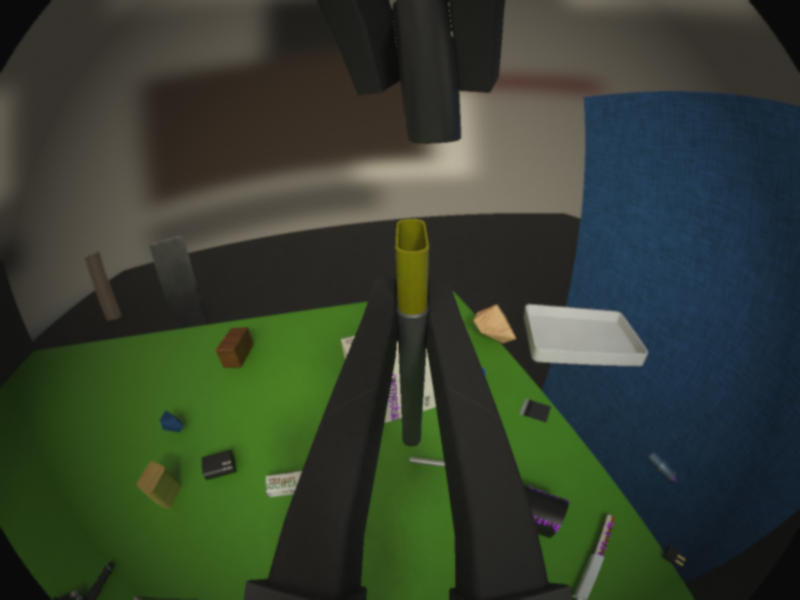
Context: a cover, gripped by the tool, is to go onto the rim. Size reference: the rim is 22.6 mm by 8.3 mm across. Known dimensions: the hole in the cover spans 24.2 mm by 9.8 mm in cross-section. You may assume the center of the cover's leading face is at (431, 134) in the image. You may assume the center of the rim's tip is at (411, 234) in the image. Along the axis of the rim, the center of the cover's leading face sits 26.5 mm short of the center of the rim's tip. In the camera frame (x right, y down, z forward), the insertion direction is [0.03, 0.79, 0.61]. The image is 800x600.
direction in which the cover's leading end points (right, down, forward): [0.10, 0.74, 0.66]
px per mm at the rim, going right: 3.7
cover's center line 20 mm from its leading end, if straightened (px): (430, 60)
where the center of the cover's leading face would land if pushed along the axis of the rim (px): (429, 226)
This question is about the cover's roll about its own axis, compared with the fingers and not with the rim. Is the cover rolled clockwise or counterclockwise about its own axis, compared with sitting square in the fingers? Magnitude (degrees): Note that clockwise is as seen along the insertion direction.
25.9° counterclockwise
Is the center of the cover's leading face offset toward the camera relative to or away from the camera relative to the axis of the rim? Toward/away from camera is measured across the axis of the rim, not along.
away
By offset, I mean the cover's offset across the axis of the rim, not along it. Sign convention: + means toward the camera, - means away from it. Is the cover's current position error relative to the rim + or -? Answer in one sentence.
The error is -.
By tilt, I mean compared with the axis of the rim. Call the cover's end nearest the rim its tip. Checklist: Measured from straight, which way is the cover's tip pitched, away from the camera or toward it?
The tip is pitched 4.3° away from the camera.
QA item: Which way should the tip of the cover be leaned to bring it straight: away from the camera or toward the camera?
The tip should be leaned 4.3° toward the camera.
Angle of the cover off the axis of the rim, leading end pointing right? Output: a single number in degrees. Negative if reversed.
+4.0
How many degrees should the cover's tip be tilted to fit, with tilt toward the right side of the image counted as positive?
-4.0°
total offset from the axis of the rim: 7.6 mm
